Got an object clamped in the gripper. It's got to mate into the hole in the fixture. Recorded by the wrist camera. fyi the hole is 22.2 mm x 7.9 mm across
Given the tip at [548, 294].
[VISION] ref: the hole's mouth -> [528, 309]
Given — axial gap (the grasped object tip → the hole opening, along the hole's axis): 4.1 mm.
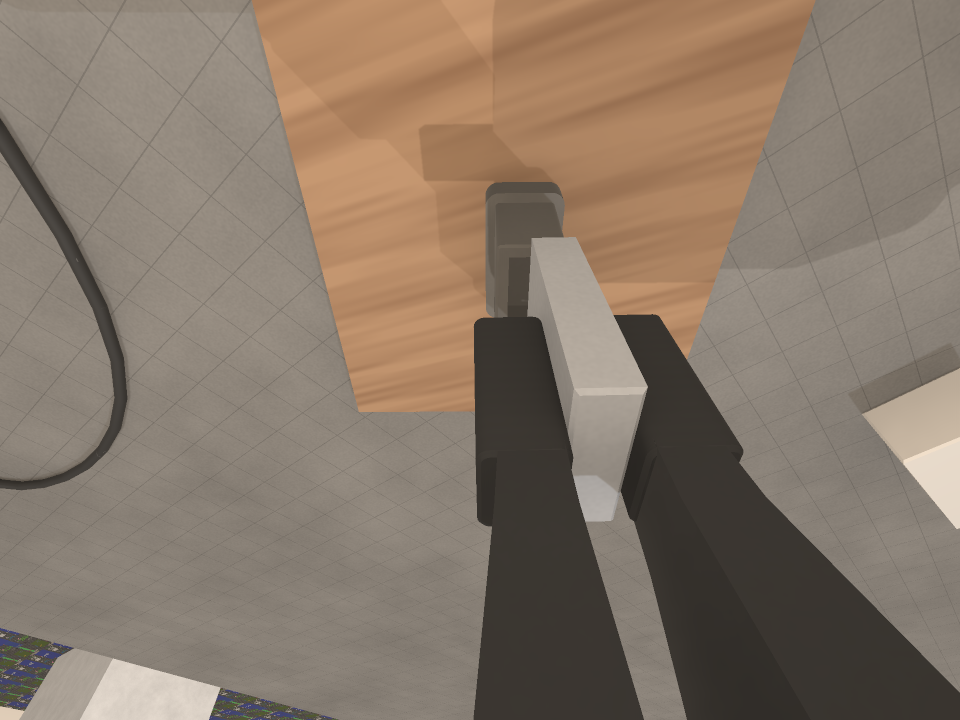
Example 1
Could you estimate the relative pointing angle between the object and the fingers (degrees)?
0.0
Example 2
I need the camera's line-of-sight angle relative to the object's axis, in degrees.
29.9
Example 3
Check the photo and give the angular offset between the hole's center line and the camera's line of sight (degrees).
34.4
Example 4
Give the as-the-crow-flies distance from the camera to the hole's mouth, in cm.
9.0 cm
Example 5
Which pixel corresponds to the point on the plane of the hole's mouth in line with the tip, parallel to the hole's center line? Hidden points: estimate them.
[546, 282]
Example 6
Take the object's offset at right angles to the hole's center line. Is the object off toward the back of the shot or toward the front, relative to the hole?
Toward the front
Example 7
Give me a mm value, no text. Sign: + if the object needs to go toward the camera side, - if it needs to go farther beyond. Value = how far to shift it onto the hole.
-5.2
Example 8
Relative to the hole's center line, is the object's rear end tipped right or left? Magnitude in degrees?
2.3 degrees right
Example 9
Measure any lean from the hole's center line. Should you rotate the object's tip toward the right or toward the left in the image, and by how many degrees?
Toward the right, 2.3°
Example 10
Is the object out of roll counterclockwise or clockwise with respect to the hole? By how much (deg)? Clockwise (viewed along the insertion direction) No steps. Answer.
0.0 degrees
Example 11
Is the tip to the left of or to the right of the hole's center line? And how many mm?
4.1 mm right
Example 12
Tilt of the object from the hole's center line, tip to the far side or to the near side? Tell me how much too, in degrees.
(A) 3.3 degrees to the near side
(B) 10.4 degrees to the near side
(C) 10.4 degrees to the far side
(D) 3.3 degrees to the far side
D
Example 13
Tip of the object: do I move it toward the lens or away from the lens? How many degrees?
Toward the lens, 3.3°
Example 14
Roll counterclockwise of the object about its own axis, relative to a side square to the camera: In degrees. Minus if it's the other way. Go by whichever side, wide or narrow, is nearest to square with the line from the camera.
-18.0
